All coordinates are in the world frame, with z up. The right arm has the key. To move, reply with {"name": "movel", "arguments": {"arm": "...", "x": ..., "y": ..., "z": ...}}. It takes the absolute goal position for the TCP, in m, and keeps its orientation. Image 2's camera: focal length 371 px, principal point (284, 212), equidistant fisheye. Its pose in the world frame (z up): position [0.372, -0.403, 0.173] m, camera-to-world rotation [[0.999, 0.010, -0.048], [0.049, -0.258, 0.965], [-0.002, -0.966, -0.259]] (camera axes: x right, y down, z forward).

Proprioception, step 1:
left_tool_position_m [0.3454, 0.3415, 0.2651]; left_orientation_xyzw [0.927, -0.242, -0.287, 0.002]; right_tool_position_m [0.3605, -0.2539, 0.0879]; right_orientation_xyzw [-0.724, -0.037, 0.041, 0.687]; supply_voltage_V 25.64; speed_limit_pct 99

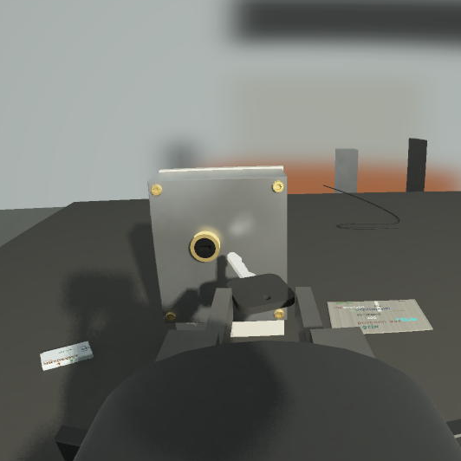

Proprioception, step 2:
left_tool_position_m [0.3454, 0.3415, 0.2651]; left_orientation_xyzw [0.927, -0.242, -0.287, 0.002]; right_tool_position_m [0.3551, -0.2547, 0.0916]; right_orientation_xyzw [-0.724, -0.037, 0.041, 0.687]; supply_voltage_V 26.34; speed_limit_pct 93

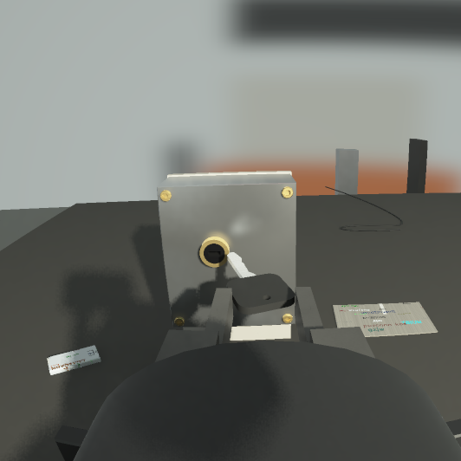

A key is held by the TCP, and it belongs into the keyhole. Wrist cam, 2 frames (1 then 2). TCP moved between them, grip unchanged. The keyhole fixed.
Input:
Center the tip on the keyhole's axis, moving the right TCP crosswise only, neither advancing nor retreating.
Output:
{"name": "movel", "arguments": {"arm": "right", "x": 0.3439, "y": -0.2564, "z": 0.0875}}
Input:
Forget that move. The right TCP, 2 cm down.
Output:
{"name": "movel", "arguments": {"arm": "right", "x": 0.3551, "y": -0.2547, "z": 0.0716}}
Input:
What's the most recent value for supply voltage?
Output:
26.34 V
